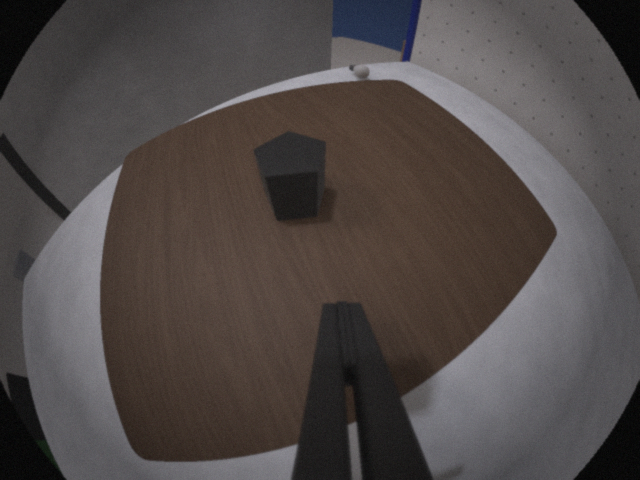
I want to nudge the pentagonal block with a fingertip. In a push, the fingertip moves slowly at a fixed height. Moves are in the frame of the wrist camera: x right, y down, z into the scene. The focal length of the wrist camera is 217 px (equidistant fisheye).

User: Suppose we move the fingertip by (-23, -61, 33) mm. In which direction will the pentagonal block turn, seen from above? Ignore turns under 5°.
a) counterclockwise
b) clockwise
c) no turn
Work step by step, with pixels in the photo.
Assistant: The push goes from (340, 313) to (297, 193).
In the photo, it goes mostly up.
The center of mass is at (292, 177).
The push's line passes through the center of mass.
Pushing up, through the center of mass, slides it with almost no turn.
Answer: c

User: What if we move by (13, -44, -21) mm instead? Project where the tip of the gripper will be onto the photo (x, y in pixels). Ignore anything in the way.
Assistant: (382, 209)

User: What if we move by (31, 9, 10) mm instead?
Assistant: (397, 319)

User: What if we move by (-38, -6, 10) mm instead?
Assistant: (262, 294)

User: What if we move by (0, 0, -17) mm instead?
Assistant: (344, 328)

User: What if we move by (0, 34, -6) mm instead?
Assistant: (339, 382)
